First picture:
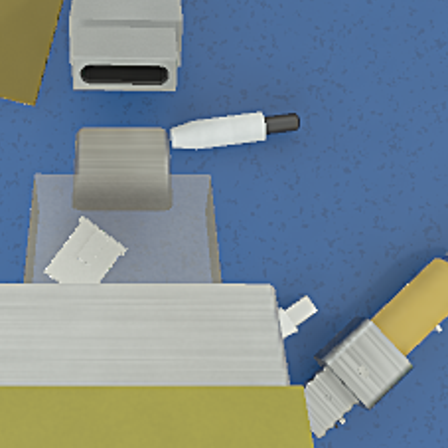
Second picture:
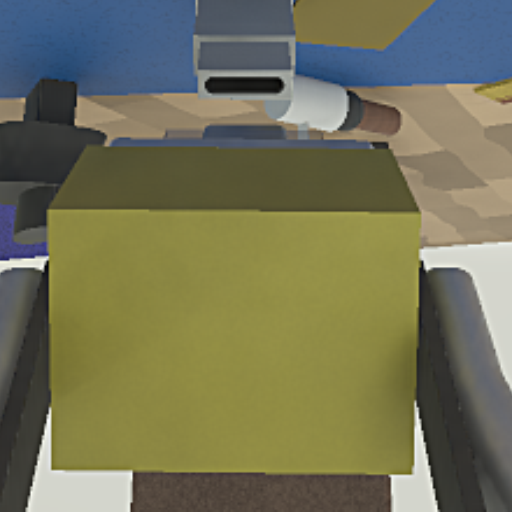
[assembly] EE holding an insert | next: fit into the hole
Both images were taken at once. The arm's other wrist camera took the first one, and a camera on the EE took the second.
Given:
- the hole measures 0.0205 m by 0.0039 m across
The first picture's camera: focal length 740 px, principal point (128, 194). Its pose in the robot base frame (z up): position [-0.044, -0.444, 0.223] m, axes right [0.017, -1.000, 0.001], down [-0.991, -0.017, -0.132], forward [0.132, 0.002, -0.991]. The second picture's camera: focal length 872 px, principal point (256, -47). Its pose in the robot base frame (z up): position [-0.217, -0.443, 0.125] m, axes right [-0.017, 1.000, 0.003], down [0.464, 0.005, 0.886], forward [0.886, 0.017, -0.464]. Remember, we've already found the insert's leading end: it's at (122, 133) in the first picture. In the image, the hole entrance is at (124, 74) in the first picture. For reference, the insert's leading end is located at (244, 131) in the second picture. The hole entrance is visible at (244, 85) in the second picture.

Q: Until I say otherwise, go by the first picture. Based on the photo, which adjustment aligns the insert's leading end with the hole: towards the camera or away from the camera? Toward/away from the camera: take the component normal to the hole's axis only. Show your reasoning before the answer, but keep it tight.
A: The first picture: tip at (122, 133), hole at (124, 74)
The second picture: tip at (244, 131), hole at (244, 85)
Let g be the gap along the axis, d the offset away from the first picture's camera, and s the offset to the right in the first picture
s ≈ 0.0 mm
In the first picture it looks 12.5 mm out along the axis: 0.45 g + 0.89 d = 12.5
In the second picture it looks 11.1 mm out along the axis: 0.46 g - 0.89 d - 0.03 s = 11.1
Solving: g = 25.9 mm, d = 0.9 mm
Answer: Towards

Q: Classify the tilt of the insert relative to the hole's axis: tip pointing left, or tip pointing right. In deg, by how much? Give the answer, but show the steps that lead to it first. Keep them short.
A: Tip at (122, 133)
50 mm back along its center line: (122, 336)
If it were straight, that would be at (116, 294)
The difference has a component of 7.4 px right
At about 5.96 px/mm, that's 7.4 / 5.96 = 1.2 mm
Its rear end leans asin(1.2 / 50) = 1° that way, so its tip points left
Answer: 1° left

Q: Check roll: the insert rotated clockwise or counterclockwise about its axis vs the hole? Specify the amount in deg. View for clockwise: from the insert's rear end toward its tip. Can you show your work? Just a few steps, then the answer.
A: Across its tip, its midline runs from (79, 133) to (165, 133)
Matched to the hole, that would run from (79, 133) to (165, 133)
So it's rolled about 0°
Answer: 0°

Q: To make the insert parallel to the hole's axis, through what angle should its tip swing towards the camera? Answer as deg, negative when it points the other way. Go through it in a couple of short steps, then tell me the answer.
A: If it were straight, the insert would be seen about 31° from end-on
It's seen about 44° from end-on
Its rear end leans 44 - 31 = 13° away from the camera, so its tip points towards the camera
Answer: -13

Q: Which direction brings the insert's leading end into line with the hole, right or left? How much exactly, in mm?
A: 0.0 mm
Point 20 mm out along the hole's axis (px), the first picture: (123, 116)
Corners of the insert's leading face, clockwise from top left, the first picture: (78, 127), (166, 127), (165, 139), (79, 138)
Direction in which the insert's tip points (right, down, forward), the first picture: [-0.01, -0.76, 0.65]
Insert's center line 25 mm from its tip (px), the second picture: (243, 166)
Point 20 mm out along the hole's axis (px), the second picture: (244, 122)
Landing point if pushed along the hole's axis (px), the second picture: (244, 82)
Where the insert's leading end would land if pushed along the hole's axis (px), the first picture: (124, 78)
